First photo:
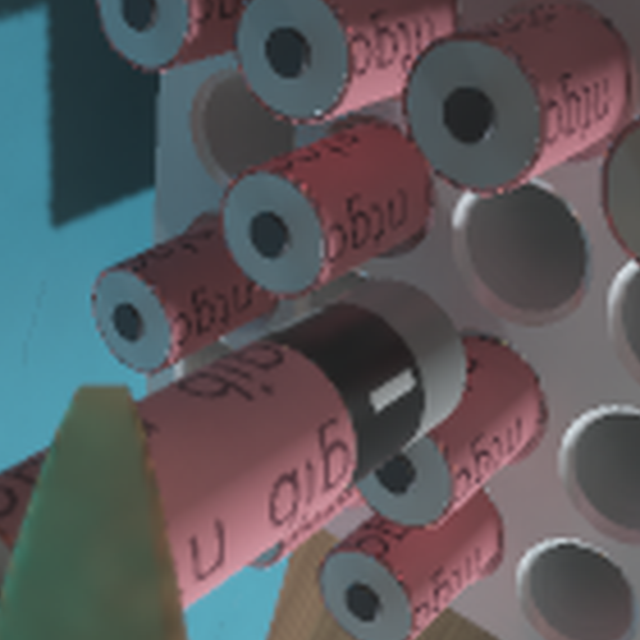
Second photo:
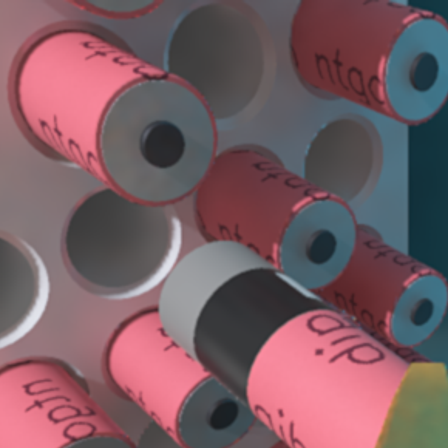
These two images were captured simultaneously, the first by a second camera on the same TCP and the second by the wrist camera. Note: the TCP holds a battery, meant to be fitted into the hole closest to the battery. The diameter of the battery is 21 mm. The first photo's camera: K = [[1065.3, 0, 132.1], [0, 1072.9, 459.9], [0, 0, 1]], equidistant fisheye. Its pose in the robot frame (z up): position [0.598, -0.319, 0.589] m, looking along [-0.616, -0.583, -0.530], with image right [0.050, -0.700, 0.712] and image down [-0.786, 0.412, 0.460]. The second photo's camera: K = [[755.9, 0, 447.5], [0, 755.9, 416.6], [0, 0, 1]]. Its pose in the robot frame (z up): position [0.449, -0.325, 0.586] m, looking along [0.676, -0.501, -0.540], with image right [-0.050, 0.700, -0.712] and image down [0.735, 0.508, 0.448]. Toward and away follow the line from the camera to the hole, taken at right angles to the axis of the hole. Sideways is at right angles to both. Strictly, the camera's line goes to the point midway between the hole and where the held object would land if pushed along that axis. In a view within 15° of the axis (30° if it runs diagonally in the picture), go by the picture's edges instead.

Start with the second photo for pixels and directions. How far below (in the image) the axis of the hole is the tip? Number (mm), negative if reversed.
-2.1
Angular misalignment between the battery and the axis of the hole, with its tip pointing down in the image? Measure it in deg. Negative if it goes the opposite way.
-2
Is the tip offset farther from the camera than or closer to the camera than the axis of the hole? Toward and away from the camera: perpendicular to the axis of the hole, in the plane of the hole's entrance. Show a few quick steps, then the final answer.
The second photo: tip at (213, 295), hole at (124, 241)
The first photo: tip at (399, 354), hole at (520, 251)
Let g be the gap along the axis, d the offset away from the second photo's camera, and s the offset downward in the second photo
s ≈ -2.1 mm
In the second photo it looks 16.4 mm out along the axis: 0.54 g + 0.84 d + 0.01 s = 16.4
In the first photo it looks 21.2 mm out along the axis: 0.53 g - 0.26 d - 0.81 s = 21.2
Solving: g = 35.3 mm, d = -3.1 mm
=> closer
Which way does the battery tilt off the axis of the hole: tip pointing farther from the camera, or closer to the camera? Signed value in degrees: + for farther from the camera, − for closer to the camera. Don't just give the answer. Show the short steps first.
If it were straight, the battery would be seen about 40° from end-on
It's seen about 42° from end-on
Its rear end leans 42 - 40 = 2° farther from the camera, so its tip points closer to the camera
=> -2
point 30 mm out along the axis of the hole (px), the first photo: (423, 316)
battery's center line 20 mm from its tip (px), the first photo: (312, 408)
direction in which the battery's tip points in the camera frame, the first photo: [0.70, -0.39, 0.60]
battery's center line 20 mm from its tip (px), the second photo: (281, 350)
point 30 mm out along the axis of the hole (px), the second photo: (202, 301)
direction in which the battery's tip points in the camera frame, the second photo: [-0.70, -0.52, 0.48]
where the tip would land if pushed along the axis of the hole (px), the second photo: (118, 224)
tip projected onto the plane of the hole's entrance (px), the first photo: (515, 272)
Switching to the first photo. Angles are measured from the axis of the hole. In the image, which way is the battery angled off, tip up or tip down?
Tip down
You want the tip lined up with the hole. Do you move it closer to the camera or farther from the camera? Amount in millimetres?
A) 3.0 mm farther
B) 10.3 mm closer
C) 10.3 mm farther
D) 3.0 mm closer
D
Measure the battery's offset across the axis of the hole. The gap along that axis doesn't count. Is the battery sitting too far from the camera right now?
Yes
